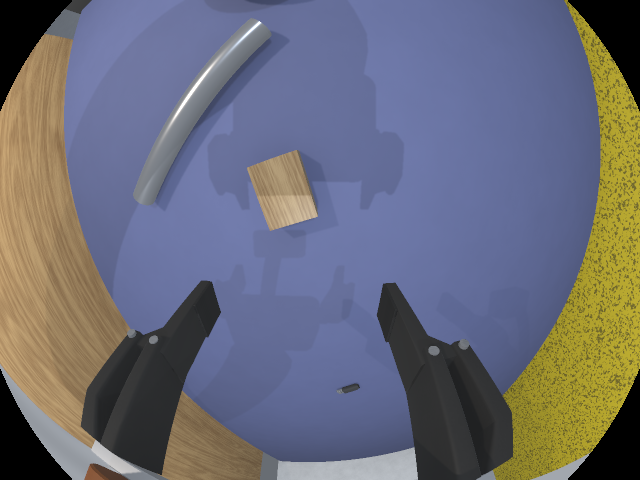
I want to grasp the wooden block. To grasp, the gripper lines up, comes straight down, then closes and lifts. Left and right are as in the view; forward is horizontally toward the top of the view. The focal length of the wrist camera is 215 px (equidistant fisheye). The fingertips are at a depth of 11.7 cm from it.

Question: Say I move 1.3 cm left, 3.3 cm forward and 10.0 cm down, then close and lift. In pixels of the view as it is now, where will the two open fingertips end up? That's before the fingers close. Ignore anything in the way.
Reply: (240, 205) and (341, 204)

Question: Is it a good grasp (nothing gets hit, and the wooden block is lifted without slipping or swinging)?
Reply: Yes.

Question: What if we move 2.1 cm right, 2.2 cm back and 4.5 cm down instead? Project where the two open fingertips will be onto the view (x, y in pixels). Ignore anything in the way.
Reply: (268, 286) and (387, 285)

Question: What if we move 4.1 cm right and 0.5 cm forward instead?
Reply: (280, 293) and (441, 287)
